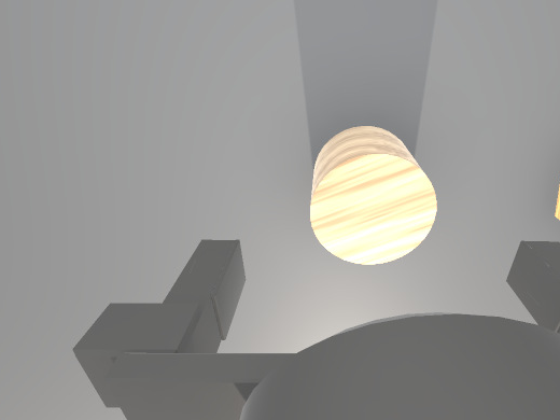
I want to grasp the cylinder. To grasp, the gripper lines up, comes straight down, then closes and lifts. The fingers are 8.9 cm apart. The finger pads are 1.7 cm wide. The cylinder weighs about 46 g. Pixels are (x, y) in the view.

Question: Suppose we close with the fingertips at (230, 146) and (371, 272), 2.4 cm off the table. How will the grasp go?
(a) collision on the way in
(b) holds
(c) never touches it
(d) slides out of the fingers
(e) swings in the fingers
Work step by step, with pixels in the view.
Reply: Way in: clear.
The fingers overlap it by 1.6 cm from their tips.
They meet a corner or a slope.
That's too steep for friction to hold.
Answer: d
